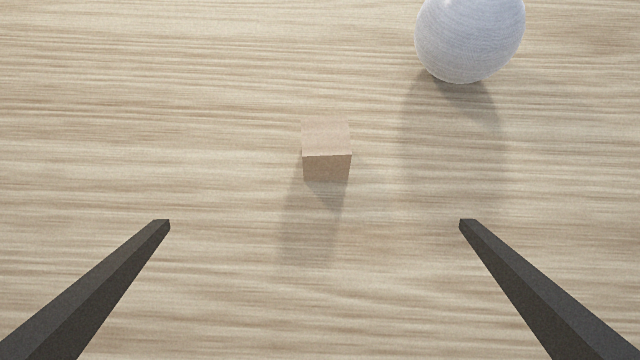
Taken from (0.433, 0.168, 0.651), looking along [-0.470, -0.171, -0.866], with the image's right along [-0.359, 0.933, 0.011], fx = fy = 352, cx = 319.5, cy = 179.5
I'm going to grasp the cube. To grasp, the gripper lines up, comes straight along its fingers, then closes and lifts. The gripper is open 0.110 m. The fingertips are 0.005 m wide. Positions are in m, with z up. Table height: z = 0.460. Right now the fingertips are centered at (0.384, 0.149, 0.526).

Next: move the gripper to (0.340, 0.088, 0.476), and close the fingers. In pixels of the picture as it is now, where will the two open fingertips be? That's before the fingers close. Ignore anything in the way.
(154, 157) and (340, 157)

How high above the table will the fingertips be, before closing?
0.016 m

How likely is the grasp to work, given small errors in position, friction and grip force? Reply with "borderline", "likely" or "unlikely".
unlikely
